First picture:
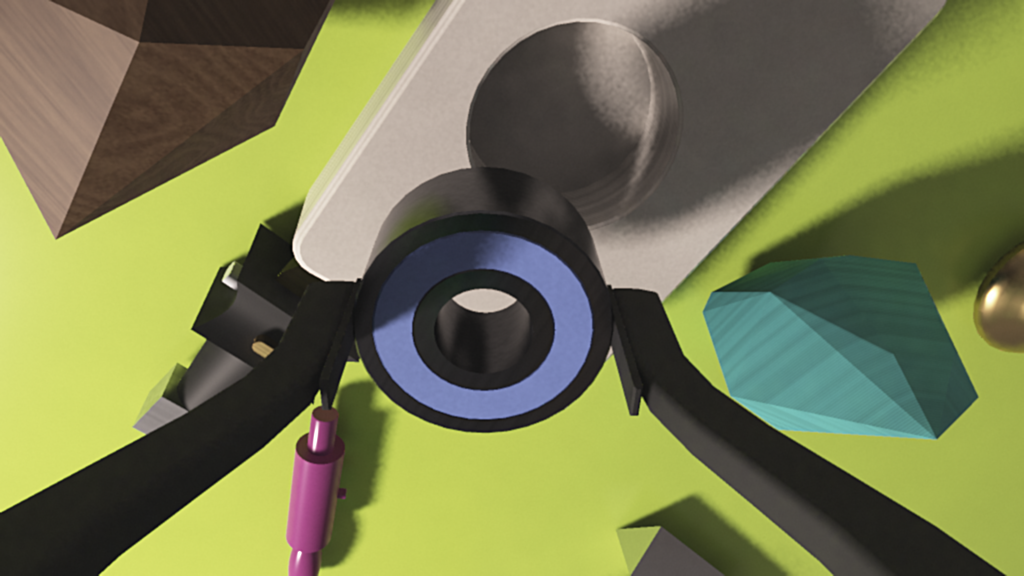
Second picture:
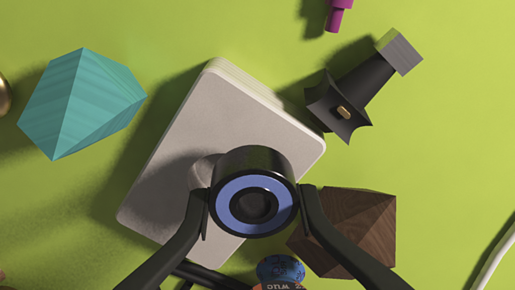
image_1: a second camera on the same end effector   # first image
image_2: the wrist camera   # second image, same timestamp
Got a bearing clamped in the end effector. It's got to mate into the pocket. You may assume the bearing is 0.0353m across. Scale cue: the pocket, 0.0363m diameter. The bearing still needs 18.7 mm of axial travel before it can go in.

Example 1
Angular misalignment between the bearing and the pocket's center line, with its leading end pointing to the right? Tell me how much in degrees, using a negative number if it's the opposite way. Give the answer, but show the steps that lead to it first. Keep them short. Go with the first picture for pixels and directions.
Leading end at (485, 275)
10 mm back along its center line: (484, 307)
If it were straight, that would be at (491, 309)
The difference has a component of 5.7 px to the left
At about 6.9 px/mm, that's 5.7 / 6.9 = 0.8 mm
Its rear end leans asin(0.8 / 10) = 5° that way, so its leading end points to the right
=> 5

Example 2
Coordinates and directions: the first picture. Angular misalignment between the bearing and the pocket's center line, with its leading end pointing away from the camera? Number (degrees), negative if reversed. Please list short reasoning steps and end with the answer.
Leading end at (485, 275)
10 mm back along its center line: (484, 307)
If it were straight, that would be at (491, 309)
The difference has a component of 4.8 px nearer to the camera
At about 5.87 px/mm, that's 4.8 / 5.87 = 0.8 mm
Its rear end leans asin(0.8 / 10) = 5° that way, so its leading end points further from the camera
=> 5

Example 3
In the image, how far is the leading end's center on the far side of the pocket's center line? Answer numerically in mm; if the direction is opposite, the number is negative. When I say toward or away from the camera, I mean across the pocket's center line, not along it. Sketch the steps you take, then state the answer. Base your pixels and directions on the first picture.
The first picture: leading end at (485, 275), pocket at (576, 134)
The second picture: leading end at (252, 180), pocket at (223, 185)
Let g be the gap along the axis, d the offset away from the first picture's camera, and s the offset to the right in the first picture
s ≈ -21.9 mm
In the first picture it looks 10.4 mm out along the axis: 0.38 g + 0.9 d + 0.22 s = 10.4
In the second picture it looks -5.5 mm out along the axis: 0.59 g - 0.63 d + 0.5 s = -5.5
Solving: g = 18.8 mm, d = 9.0 mm
=> 9.0
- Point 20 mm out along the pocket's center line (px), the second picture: (216, 211)
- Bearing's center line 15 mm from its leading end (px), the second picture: (253, 203)
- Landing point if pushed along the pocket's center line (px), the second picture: (256, 157)
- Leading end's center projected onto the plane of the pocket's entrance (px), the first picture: (475, 223)

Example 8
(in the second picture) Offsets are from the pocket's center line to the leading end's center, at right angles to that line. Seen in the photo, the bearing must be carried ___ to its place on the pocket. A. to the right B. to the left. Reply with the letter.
B
